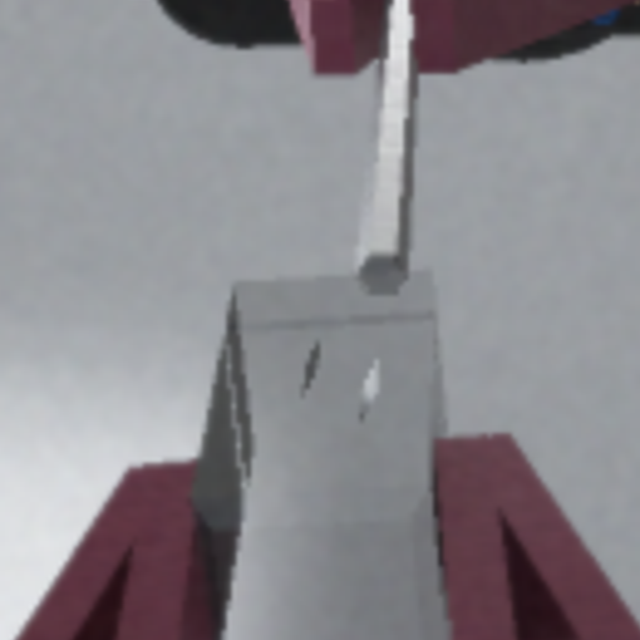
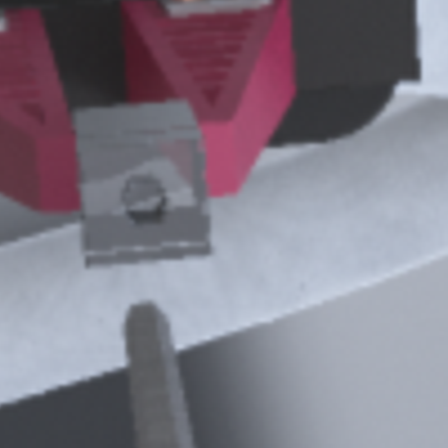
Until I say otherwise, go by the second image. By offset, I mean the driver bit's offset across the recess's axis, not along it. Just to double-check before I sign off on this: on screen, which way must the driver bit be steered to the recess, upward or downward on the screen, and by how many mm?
Upward, 6.2 mm
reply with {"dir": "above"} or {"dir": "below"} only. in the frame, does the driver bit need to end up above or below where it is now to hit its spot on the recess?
{"dir": "above"}
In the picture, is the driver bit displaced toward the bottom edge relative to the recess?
Yes
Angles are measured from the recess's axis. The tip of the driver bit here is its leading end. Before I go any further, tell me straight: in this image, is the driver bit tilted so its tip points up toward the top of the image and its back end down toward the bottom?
Yes
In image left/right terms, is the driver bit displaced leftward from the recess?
Yes
